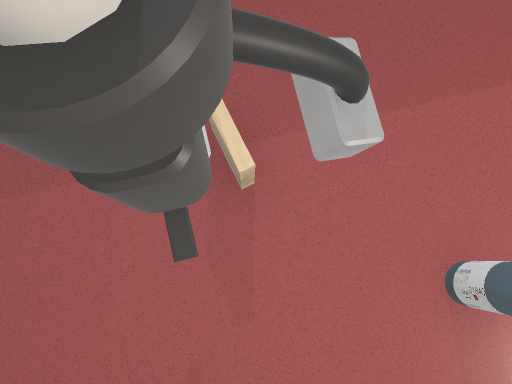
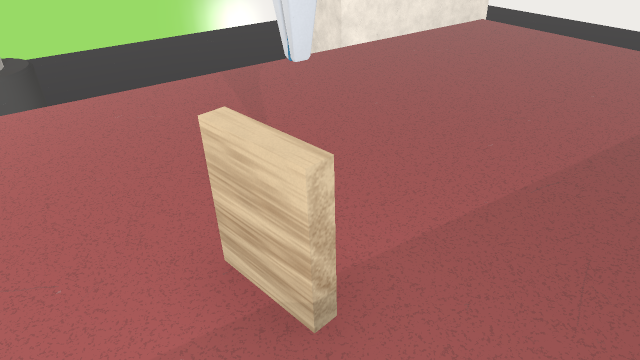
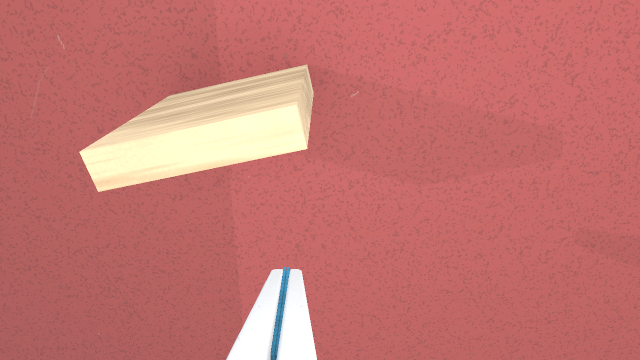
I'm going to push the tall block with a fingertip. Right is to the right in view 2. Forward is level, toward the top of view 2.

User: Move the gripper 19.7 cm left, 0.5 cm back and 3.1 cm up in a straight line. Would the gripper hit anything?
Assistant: No.
